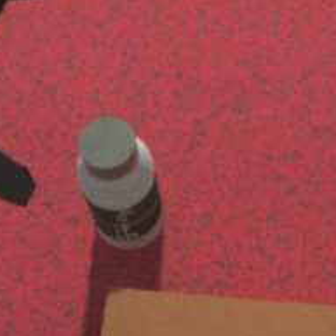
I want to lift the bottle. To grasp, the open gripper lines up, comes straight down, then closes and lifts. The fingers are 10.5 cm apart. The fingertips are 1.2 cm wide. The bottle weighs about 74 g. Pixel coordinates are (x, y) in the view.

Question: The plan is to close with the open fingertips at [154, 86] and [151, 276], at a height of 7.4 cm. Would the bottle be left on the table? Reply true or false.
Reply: true
